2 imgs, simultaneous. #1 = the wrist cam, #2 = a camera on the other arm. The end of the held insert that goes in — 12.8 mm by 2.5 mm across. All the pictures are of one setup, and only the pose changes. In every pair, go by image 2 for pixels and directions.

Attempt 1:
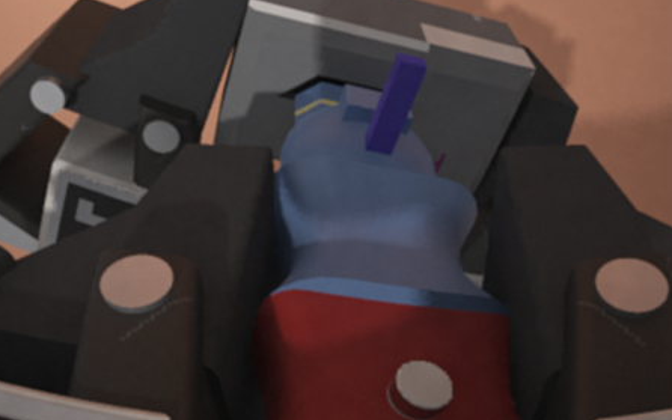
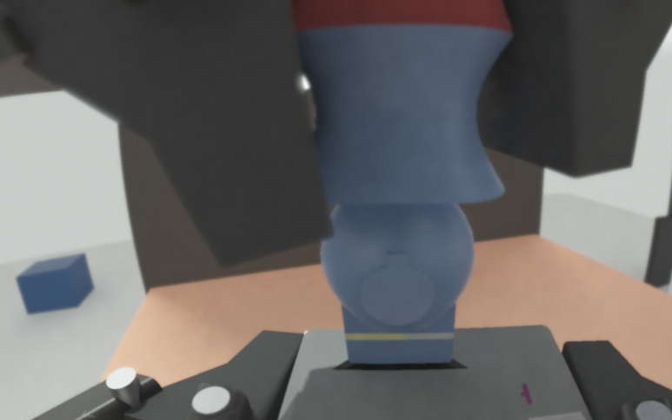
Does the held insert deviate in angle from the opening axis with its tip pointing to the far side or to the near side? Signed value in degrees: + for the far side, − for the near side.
0
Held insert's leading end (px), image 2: (400, 357)
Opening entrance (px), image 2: (399, 358)

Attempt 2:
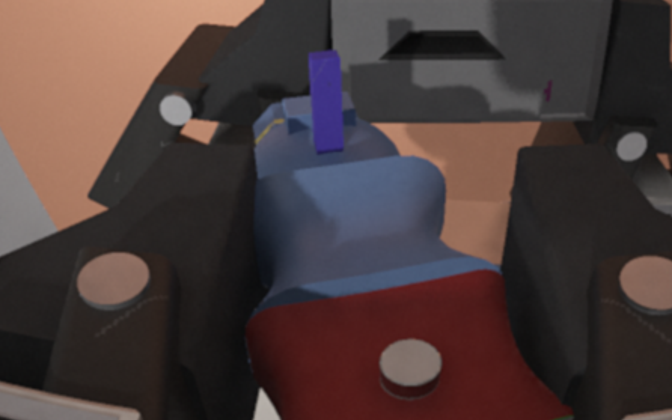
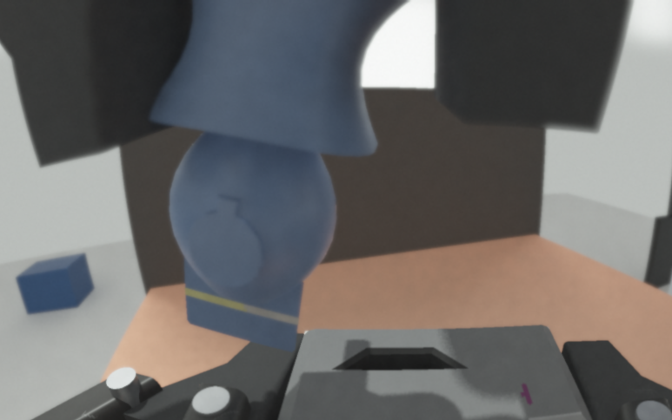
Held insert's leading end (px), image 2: (242, 331)
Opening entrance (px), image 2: (399, 358)
